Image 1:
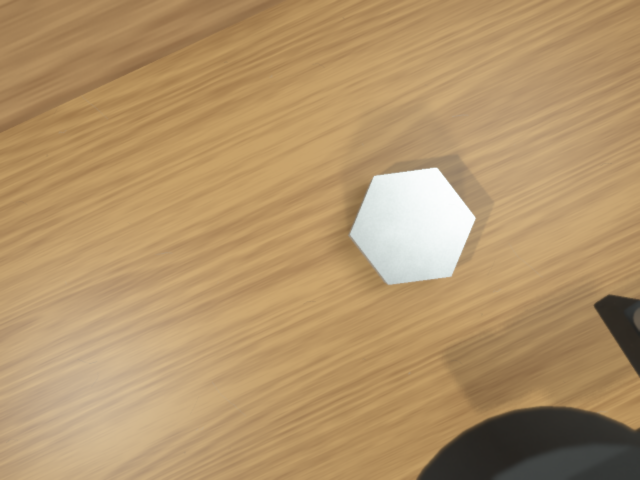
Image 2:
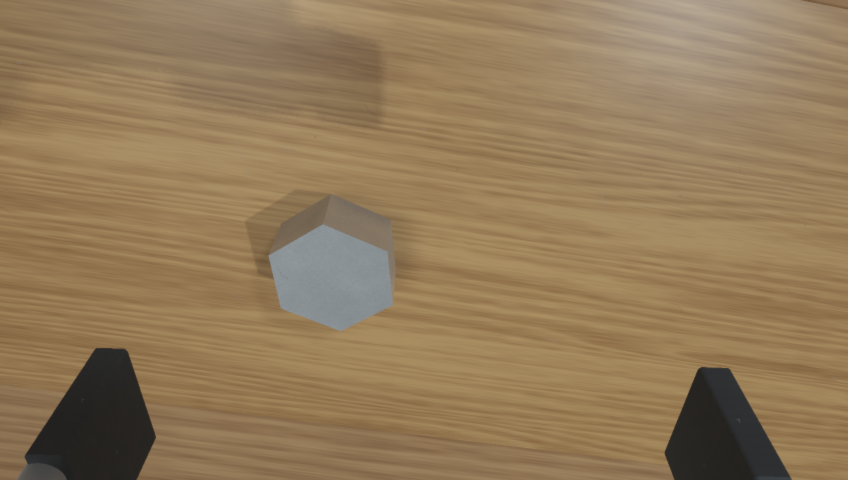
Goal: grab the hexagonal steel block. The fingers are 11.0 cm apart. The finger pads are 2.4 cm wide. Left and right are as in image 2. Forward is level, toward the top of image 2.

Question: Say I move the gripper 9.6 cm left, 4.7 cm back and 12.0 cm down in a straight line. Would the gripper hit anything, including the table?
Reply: Yes.
